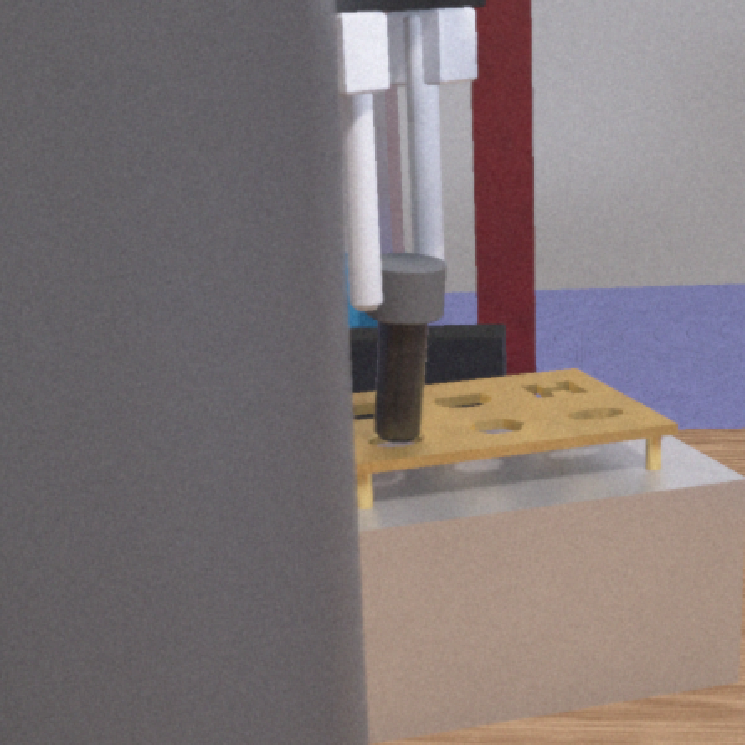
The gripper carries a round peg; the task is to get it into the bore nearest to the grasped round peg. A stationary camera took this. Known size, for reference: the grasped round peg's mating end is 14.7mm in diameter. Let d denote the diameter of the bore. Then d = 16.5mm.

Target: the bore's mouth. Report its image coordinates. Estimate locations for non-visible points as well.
[395, 438]
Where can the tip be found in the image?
[397, 437]
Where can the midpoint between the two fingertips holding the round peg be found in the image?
[399, 299]
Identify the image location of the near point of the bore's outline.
[396, 445]
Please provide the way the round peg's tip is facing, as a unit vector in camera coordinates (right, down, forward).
[-0.04, 0.90, 0.42]
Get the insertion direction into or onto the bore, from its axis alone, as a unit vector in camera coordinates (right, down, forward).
[0.06, 0.93, 0.35]
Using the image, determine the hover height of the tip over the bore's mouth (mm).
1
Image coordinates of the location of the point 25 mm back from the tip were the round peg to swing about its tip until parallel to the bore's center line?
[393, 357]
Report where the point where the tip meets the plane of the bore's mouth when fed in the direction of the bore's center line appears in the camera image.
[397, 439]
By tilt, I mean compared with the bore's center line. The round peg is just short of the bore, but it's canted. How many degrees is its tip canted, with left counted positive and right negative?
+6°
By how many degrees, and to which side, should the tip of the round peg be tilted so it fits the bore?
6° to the right
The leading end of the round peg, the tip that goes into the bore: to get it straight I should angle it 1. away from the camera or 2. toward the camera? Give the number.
2
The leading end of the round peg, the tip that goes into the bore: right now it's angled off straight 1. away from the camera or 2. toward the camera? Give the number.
1
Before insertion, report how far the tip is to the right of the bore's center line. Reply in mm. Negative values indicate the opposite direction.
0
